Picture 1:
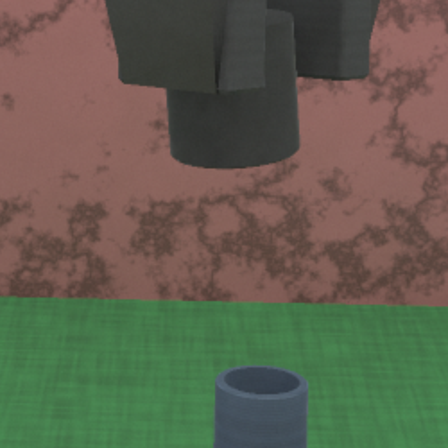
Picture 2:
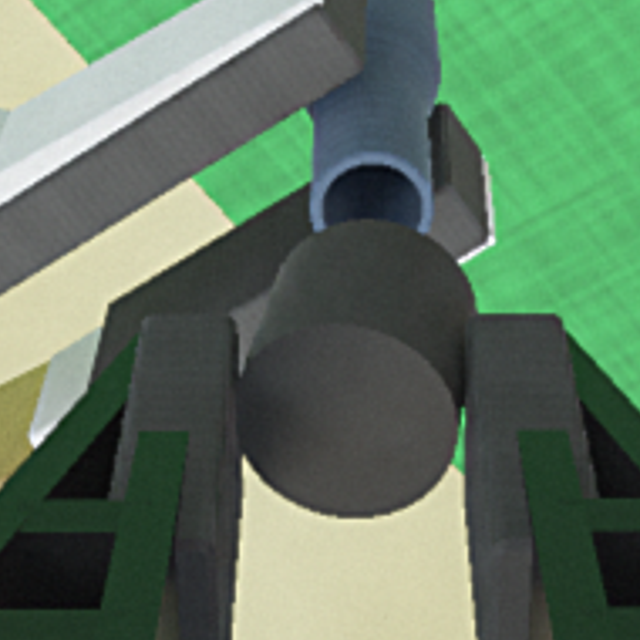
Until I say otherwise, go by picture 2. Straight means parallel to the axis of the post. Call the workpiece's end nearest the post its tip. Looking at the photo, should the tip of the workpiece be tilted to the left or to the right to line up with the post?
To the left.

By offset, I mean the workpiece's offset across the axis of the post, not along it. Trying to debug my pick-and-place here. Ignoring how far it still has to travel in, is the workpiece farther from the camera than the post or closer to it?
Closer

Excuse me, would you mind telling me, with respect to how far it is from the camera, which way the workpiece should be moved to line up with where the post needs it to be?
Farther from the camera
